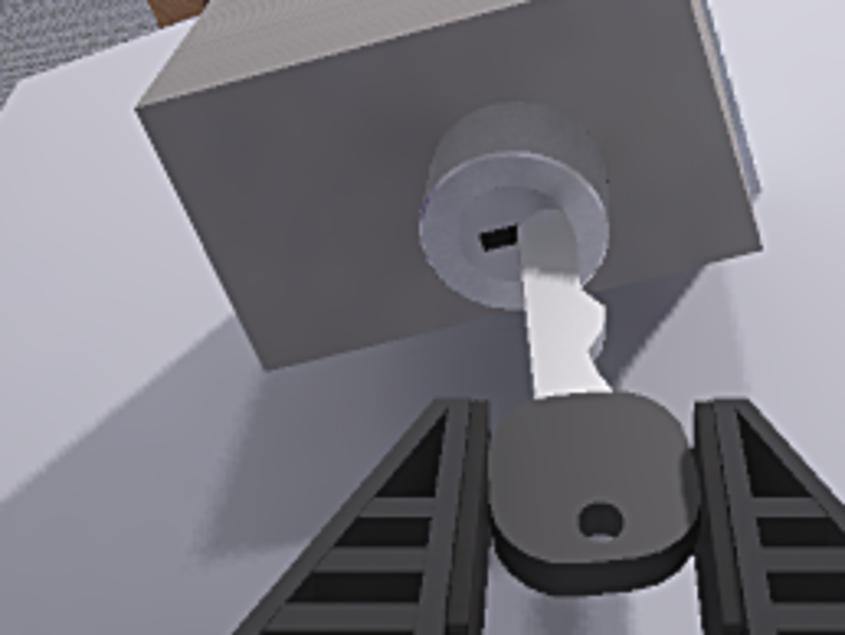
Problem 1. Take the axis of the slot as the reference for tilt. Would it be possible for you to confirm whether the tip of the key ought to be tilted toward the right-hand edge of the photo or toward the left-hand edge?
It ought to be tilted toward the right-hand edge.
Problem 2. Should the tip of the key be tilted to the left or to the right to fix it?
The tip should be tilted to the right.
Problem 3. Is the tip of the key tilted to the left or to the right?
The tip is tilted to the left.
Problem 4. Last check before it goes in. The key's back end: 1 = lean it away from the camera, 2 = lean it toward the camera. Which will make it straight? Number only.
1
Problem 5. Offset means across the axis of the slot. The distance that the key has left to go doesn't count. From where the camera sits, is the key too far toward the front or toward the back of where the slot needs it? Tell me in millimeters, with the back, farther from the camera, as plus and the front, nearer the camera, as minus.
-4.3 mm
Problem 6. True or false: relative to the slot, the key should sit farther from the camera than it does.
True
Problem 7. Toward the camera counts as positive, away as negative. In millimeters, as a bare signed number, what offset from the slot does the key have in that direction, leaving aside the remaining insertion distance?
4.3
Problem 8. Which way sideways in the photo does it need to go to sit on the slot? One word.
left
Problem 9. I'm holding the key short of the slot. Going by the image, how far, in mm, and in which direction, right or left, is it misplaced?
4.5 mm, right
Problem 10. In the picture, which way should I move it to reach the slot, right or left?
left
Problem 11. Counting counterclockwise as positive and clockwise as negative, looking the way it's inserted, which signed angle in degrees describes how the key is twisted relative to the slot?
-17°
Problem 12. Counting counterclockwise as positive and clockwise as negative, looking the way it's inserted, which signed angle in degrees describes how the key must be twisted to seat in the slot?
17°
